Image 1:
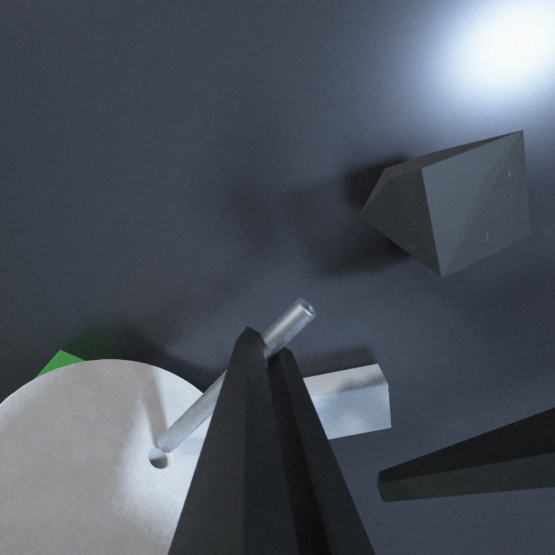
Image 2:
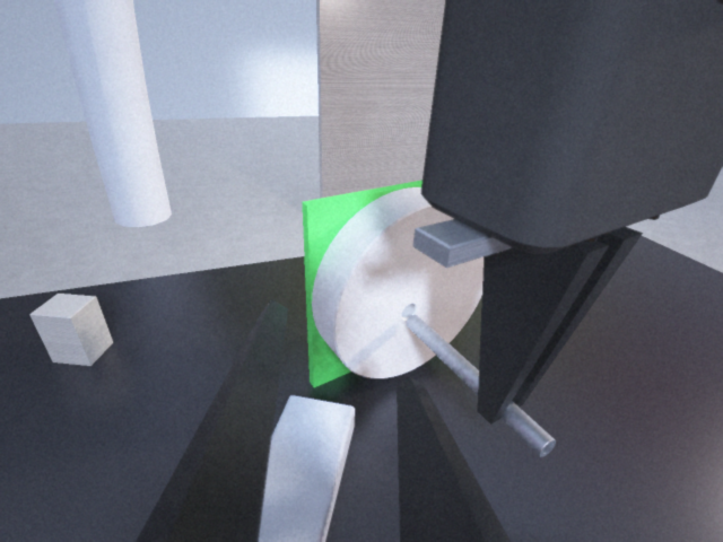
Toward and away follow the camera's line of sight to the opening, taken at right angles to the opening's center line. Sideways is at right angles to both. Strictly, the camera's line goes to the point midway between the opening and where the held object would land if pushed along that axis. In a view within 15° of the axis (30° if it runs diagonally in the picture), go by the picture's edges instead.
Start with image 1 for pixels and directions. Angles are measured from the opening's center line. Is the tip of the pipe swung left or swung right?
It's swung left.

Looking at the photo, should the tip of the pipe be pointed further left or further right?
It should be pointed further right.

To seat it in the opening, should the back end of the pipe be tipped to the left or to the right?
left

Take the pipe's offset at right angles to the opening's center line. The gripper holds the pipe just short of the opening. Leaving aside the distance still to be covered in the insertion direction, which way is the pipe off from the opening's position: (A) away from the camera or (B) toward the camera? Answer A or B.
A

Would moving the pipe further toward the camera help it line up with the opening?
Yes
